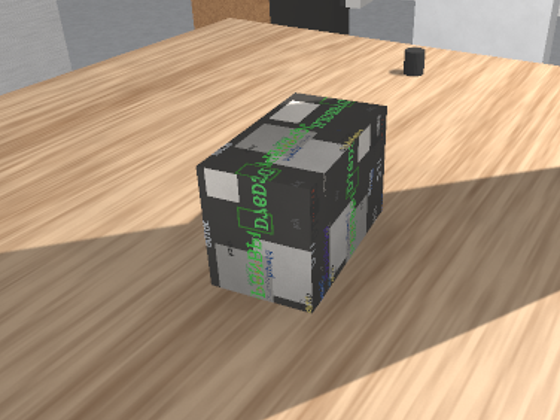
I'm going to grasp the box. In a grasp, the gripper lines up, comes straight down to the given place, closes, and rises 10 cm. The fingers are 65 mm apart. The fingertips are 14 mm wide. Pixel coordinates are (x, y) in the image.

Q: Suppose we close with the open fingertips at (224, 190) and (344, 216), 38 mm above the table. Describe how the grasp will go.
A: It's held firmly, and lifts cleanly.
